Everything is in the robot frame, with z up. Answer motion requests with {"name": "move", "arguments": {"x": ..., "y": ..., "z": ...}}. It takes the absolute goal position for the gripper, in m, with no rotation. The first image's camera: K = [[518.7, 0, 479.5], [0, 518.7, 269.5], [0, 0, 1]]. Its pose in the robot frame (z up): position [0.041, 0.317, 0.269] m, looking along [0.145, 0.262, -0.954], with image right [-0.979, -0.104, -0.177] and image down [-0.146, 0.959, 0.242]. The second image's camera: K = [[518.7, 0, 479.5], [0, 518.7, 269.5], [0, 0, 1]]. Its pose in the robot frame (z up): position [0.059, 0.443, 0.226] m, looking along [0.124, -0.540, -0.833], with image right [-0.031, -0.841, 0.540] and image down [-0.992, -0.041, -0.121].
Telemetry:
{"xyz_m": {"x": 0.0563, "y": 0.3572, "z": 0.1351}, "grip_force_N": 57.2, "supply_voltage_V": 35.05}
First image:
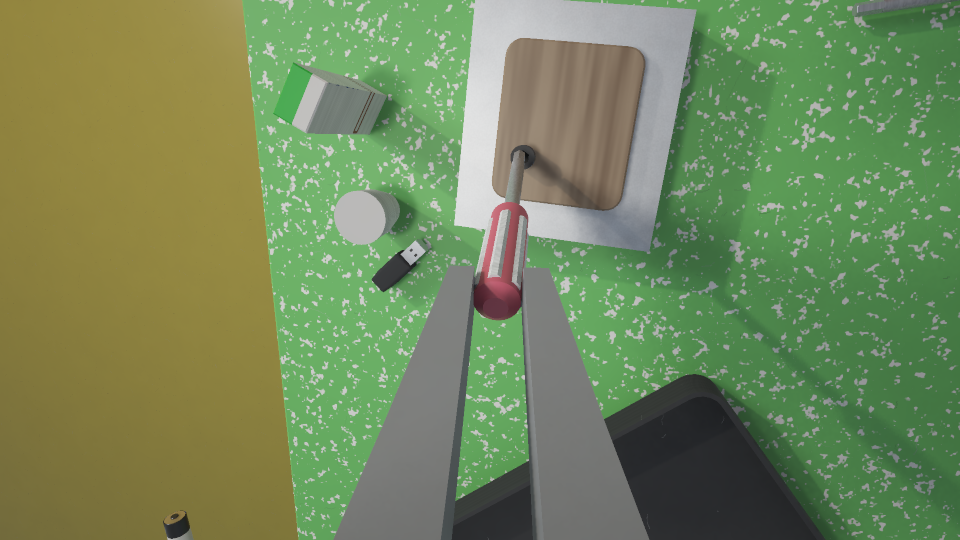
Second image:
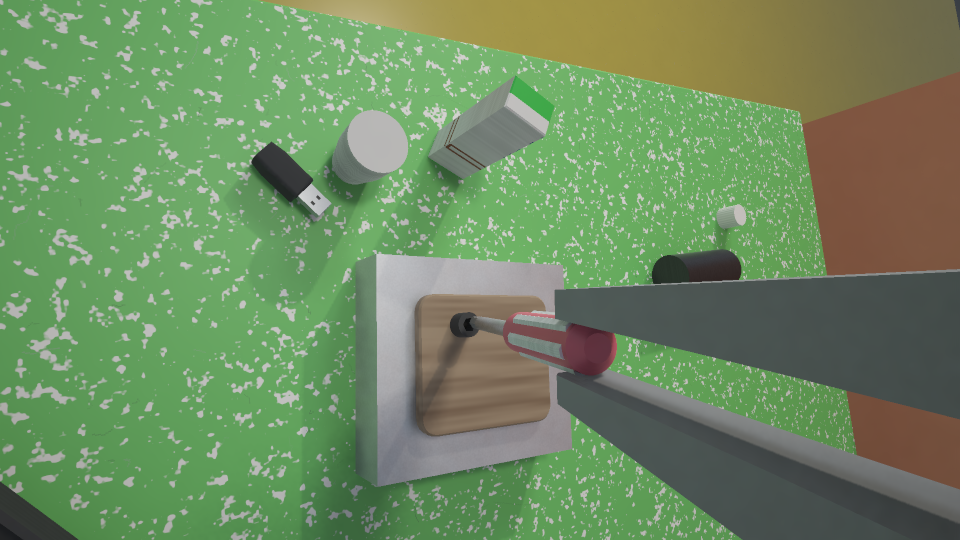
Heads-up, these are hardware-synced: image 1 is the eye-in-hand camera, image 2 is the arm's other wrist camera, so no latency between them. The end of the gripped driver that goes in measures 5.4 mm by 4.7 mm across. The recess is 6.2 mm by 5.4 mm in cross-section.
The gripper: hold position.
{"name": "move", "arguments": {"x": 0.0563, "y": 0.3572, "z": 0.1351}}
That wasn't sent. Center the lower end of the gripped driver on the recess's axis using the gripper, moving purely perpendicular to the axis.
{"name": "move", "arguments": {"x": 0.0554, "y": 0.3580, "z": 0.1351}}
